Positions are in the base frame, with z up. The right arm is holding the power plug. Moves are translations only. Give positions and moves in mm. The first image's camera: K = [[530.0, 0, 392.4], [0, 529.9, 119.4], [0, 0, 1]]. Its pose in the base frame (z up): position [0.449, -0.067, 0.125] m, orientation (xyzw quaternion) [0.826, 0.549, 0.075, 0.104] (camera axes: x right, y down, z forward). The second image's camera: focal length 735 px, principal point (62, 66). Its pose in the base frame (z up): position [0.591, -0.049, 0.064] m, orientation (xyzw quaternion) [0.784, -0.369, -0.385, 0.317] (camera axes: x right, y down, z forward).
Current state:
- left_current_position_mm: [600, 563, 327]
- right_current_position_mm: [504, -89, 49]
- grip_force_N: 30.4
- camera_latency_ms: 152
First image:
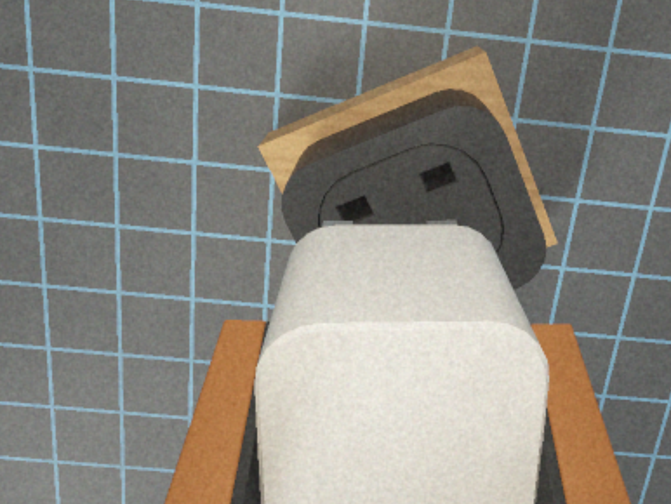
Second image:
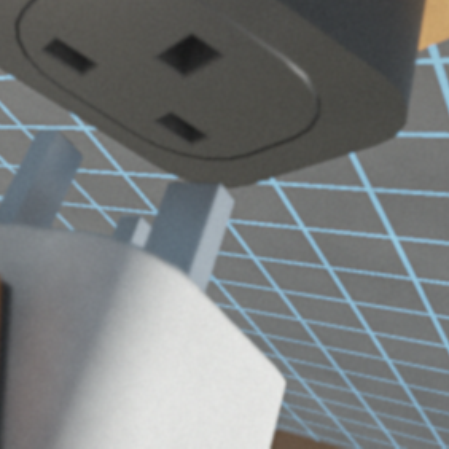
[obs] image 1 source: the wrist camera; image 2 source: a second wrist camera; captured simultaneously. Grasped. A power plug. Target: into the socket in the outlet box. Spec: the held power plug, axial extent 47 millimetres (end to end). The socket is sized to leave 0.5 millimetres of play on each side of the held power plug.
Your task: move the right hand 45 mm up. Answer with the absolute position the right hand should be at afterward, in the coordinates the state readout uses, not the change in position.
[504, -89, 94]

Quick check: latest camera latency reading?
152 ms
